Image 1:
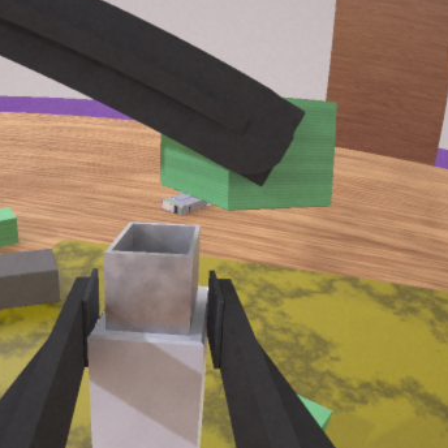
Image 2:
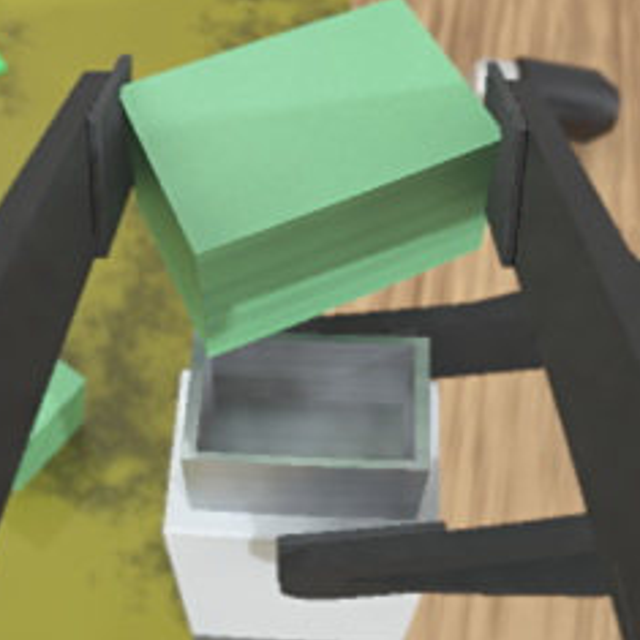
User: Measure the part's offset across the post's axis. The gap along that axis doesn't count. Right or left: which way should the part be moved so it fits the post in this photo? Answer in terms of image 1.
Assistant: left

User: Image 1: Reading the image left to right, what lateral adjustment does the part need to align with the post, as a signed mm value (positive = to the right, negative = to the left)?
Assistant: -17.0 mm
